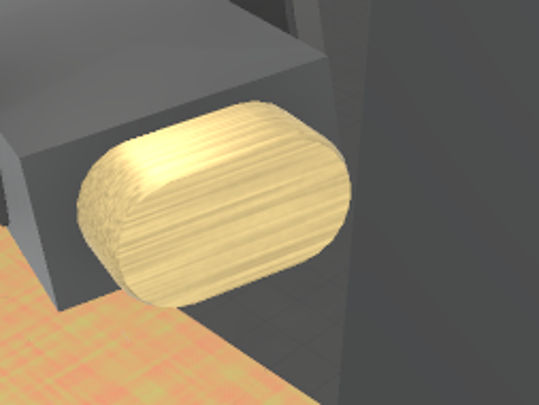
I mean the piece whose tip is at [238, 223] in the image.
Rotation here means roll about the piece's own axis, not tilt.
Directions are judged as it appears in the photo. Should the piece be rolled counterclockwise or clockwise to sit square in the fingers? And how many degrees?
8° clockwise
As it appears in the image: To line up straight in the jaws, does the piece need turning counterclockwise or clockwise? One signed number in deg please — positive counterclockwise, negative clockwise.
-8
